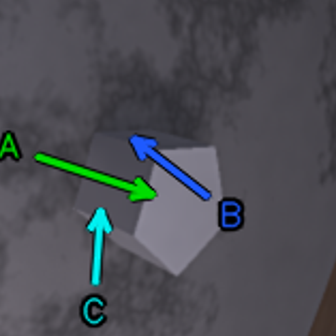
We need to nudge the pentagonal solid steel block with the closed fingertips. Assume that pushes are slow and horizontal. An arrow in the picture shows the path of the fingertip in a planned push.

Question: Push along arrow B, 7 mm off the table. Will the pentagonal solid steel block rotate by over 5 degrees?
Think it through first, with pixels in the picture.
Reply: The push goes from [206, 196] to [134, 139].
In the picture, it goes mostly left.
The center of mass is at [151, 194]. Projected to the push's height, it's at [132, 187].
The push's line passes above the center of mass.
Pushing left, above the center of mass, turns it counterclockwise.
Answer: Yes.
